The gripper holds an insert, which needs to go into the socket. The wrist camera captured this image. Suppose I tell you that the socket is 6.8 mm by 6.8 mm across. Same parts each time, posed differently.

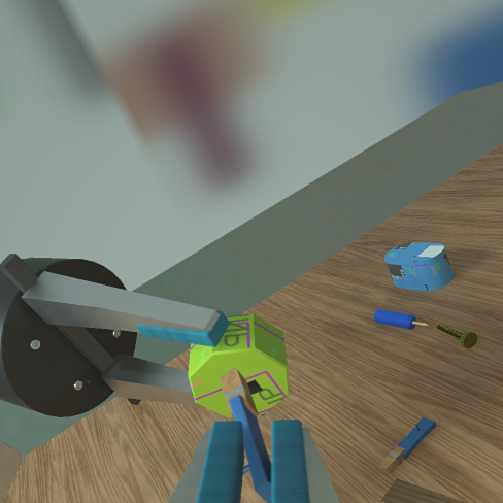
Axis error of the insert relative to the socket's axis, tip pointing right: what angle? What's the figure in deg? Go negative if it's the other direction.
-12.2

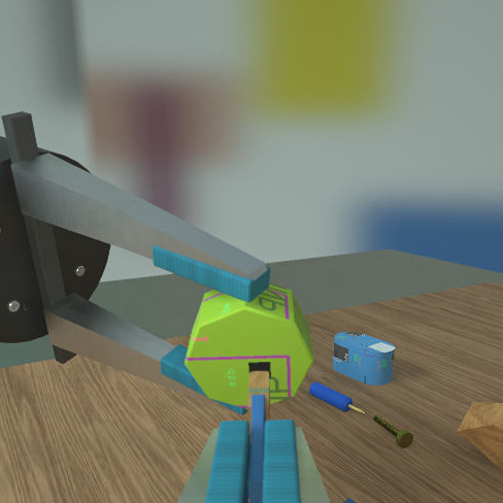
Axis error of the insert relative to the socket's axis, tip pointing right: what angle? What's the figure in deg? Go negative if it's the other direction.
0.0

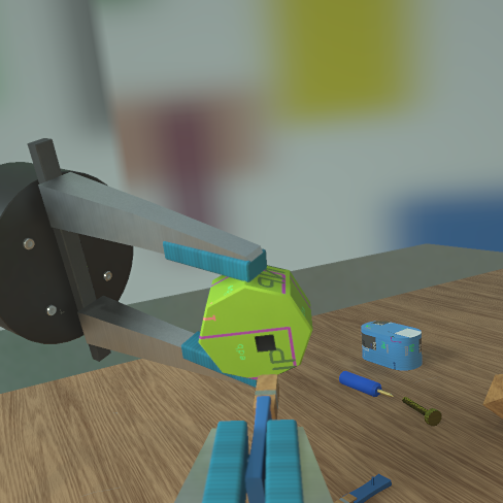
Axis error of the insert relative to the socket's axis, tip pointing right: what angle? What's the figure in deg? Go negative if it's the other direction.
3.0

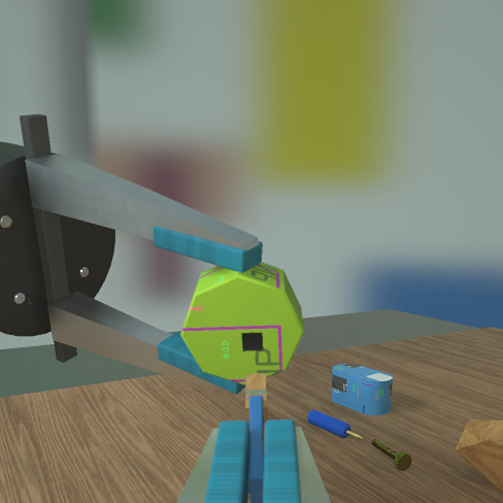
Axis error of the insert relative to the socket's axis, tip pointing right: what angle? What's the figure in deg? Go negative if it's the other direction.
-2.2

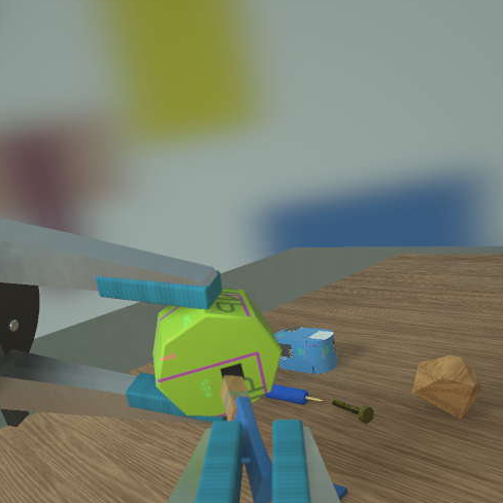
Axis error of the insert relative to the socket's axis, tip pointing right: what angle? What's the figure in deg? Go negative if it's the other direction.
-0.4

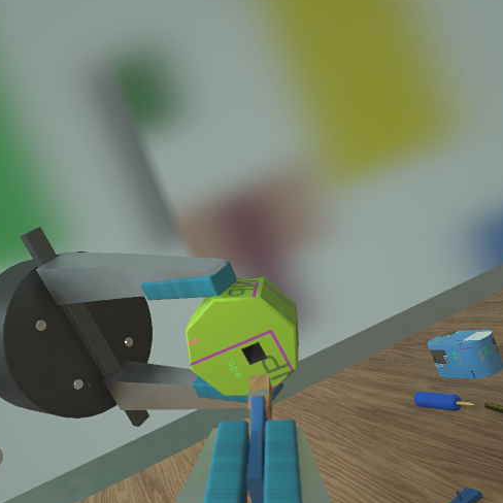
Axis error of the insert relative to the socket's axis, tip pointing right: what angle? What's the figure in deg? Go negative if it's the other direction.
-4.4

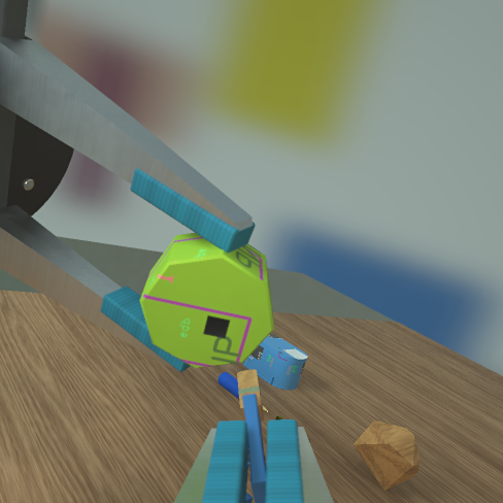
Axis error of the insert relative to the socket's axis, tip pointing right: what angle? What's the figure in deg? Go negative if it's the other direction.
-4.4
